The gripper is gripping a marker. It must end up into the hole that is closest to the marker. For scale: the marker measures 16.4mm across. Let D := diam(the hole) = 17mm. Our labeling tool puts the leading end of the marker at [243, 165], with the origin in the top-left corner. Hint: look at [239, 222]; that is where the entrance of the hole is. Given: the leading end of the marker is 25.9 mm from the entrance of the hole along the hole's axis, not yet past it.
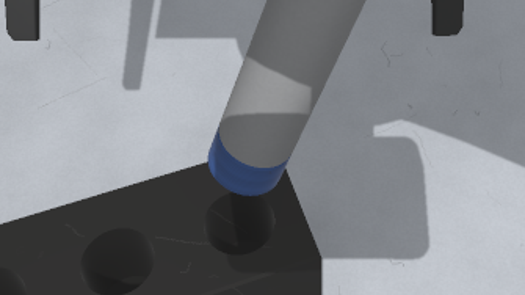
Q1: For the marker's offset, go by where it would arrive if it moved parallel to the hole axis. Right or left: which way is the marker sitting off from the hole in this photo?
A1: right
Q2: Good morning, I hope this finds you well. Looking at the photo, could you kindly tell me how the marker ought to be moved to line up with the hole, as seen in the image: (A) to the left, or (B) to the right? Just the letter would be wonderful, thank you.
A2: A
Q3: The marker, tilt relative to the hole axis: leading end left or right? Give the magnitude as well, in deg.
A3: 18.6 degrees left
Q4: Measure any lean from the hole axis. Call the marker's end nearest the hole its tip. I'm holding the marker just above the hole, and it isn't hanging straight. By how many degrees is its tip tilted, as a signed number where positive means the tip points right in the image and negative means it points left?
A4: -18.6°
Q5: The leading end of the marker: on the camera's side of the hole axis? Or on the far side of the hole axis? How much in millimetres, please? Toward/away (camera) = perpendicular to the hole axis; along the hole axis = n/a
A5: 2.2 mm to the camera's side
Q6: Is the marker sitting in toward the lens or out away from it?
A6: in
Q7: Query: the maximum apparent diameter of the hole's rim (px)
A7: 72
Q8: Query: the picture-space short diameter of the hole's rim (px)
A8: 63
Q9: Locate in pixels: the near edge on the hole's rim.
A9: [242, 254]
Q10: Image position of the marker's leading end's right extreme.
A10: [275, 167]
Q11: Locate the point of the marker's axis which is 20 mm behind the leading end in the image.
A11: [269, 107]
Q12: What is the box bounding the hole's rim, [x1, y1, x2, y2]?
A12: [203, 191, 274, 255]
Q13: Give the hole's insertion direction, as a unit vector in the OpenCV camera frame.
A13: [0.02, 0.72, 0.70]
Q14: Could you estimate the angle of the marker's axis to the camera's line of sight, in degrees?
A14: 38.9
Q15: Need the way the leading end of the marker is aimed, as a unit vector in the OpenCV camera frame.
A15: [-0.30, 0.72, 0.63]
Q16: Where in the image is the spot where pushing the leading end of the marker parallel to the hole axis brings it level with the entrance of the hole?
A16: [250, 228]
